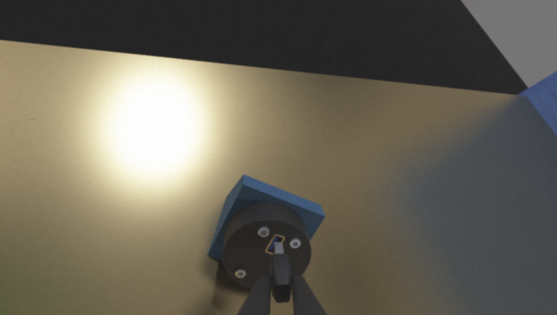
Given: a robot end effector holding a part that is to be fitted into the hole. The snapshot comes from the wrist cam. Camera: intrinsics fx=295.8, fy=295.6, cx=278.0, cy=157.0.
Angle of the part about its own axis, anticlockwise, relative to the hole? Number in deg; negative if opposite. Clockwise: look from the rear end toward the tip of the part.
26
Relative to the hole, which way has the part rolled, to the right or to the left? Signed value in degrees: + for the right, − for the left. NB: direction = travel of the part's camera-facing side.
-26
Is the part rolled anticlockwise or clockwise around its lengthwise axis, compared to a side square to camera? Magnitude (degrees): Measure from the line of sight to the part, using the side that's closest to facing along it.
5 deg clockwise
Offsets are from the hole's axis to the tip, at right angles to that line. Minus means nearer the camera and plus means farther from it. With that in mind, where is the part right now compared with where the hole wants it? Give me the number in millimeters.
-3.2 mm
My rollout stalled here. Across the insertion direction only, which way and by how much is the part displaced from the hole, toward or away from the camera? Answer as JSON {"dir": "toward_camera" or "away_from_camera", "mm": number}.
{"dir": "toward_camera", "mm": 3.2}
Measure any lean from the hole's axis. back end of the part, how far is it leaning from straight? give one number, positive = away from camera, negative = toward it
-3°
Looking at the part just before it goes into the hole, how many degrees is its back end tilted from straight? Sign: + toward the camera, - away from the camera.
+3°
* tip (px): [278, 250]
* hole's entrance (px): [274, 244]
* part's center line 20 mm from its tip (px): [280, 276]
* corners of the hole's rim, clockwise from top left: [275, 235], [283, 238], [274, 253], [266, 251]
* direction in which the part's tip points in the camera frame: [-0.07, -0.33, 0.94]
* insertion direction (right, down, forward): [-0.09, -0.38, 0.92]
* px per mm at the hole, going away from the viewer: 1.4
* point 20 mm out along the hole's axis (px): [277, 269]
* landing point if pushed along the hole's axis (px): [276, 239]
